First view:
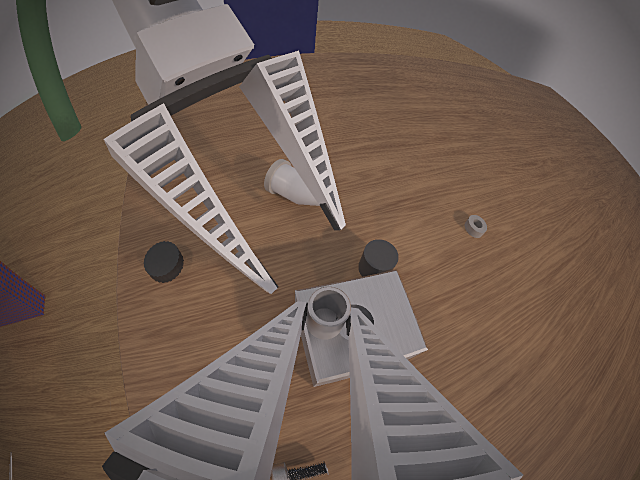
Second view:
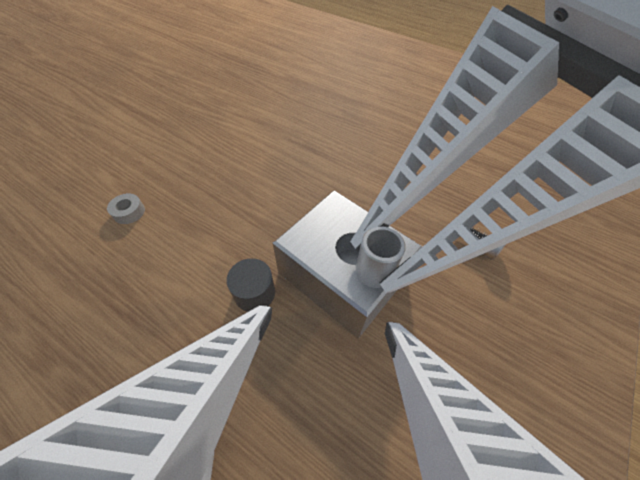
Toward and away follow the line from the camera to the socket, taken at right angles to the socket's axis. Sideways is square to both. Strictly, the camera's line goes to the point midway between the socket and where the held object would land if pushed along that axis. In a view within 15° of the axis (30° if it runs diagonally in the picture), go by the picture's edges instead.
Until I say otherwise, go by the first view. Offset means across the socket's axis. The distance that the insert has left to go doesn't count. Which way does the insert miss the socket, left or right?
left
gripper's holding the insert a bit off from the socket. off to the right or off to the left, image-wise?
to the left
